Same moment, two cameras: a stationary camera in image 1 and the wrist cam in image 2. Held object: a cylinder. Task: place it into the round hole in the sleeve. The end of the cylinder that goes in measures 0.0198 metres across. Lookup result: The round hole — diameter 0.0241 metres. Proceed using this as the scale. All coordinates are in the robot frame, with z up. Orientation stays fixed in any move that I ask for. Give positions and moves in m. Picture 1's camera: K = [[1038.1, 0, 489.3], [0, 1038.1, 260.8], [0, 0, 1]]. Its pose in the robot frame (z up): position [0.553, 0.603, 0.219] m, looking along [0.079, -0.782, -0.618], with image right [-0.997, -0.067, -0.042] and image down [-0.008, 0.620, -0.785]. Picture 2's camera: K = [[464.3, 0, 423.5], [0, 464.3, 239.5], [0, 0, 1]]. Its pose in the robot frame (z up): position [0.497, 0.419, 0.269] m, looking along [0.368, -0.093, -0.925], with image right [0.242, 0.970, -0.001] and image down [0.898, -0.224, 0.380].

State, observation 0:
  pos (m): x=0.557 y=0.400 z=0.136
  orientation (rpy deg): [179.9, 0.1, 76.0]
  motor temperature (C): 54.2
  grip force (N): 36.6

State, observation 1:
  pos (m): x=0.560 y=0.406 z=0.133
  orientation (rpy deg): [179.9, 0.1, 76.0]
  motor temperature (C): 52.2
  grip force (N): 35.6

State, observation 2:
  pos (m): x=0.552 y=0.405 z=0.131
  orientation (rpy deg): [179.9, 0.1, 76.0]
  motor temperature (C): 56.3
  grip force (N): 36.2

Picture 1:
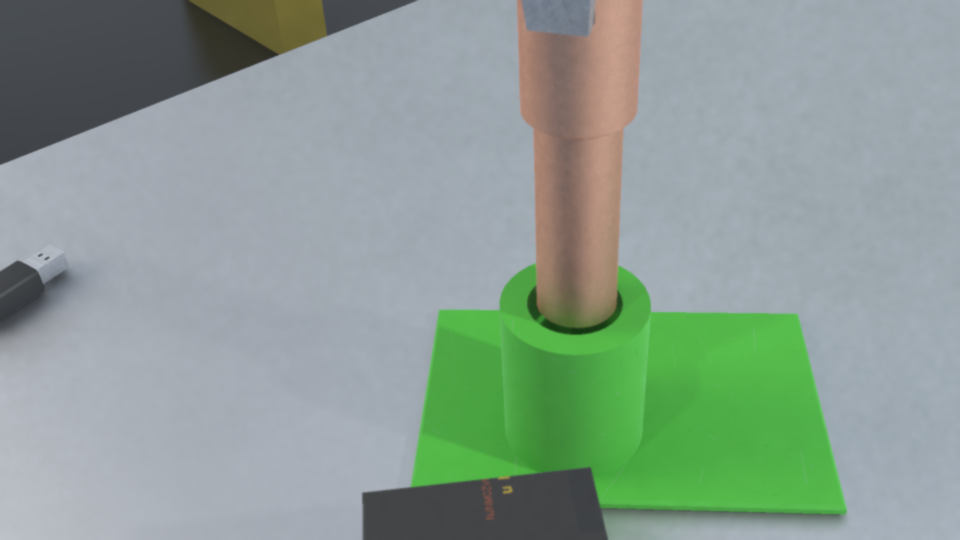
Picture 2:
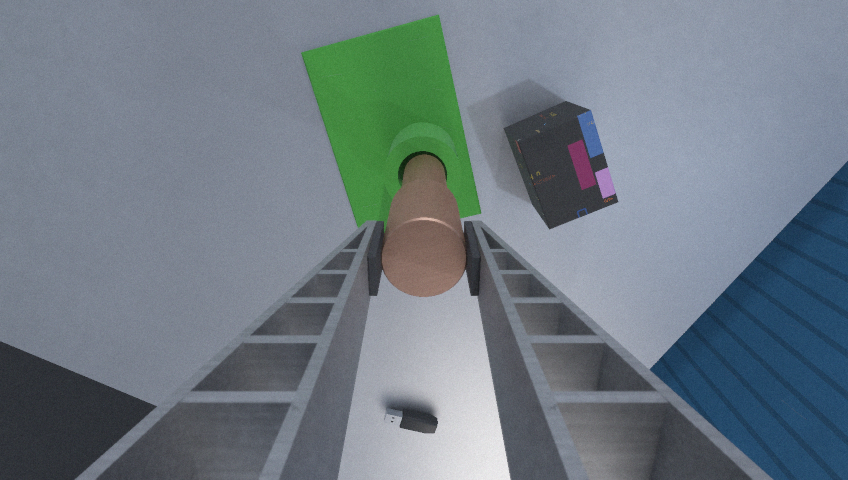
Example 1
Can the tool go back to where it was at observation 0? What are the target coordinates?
x=0.557 y=0.400 z=0.136
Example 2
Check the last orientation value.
[179.9, 0.1, 76.0]
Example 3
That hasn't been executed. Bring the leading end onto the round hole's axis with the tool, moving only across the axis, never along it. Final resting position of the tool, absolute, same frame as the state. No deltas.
x=0.552 y=0.404 z=0.131
